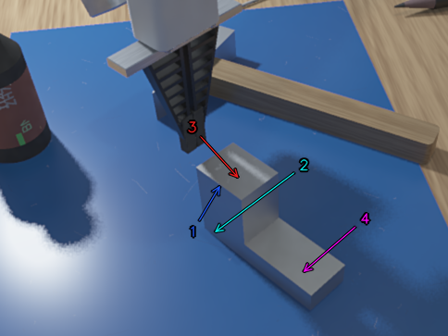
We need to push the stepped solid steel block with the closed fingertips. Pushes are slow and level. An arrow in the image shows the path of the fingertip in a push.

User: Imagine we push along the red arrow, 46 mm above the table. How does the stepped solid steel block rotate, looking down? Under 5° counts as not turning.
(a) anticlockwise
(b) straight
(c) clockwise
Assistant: b
